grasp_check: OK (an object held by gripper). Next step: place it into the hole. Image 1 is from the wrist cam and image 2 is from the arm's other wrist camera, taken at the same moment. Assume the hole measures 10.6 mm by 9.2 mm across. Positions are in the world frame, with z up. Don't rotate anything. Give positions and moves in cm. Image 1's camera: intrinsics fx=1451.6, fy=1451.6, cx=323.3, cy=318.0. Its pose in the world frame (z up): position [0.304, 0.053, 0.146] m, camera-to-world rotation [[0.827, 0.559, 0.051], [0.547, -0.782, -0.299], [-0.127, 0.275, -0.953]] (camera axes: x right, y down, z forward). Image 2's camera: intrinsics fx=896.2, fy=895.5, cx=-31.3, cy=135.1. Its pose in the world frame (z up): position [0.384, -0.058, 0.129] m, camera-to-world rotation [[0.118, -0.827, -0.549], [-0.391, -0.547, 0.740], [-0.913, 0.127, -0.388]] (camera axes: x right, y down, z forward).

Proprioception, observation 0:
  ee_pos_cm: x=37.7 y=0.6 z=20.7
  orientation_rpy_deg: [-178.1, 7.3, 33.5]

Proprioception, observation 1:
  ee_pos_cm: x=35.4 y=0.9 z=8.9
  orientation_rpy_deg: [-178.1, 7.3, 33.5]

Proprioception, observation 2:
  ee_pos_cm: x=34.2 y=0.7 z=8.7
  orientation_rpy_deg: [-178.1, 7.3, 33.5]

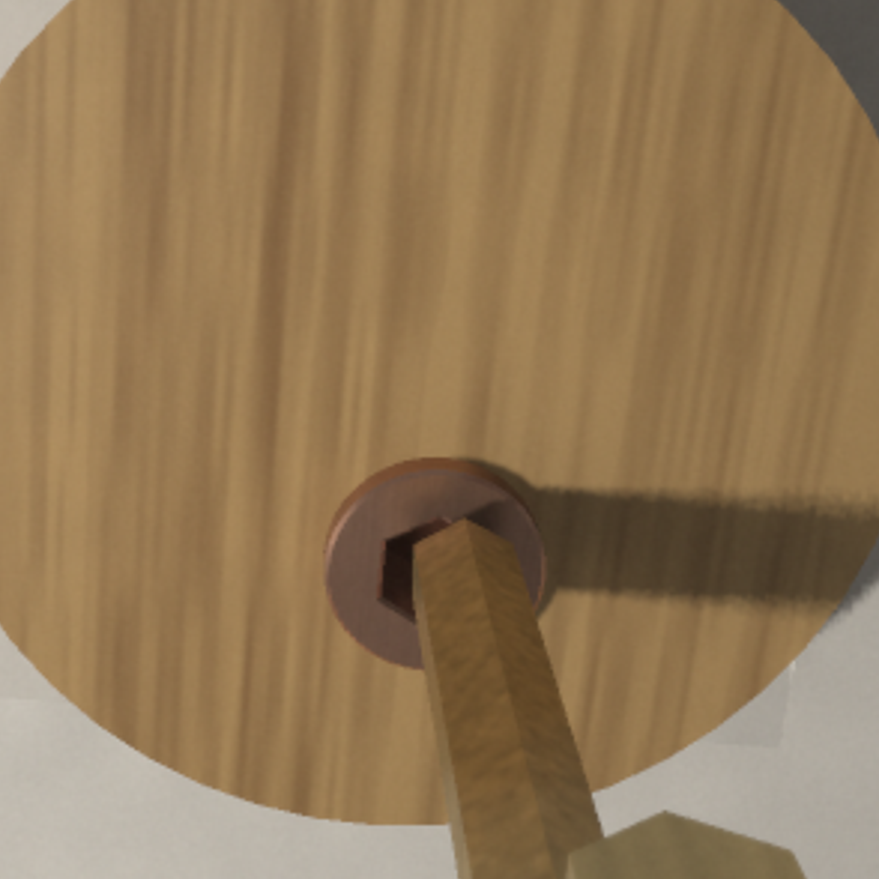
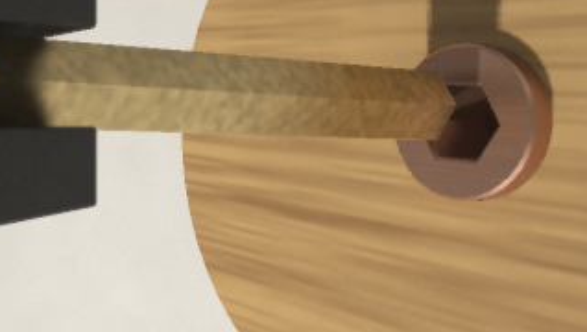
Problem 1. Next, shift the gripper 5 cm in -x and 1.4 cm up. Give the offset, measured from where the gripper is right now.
x=-5.0 y=0.0 z=1.4
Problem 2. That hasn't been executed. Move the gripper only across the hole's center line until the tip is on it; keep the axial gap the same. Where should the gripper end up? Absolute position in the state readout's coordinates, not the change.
x=34.2 y=0.4 z=8.7
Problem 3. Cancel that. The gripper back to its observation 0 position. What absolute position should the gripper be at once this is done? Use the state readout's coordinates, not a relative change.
x=37.7 y=0.6 z=20.7
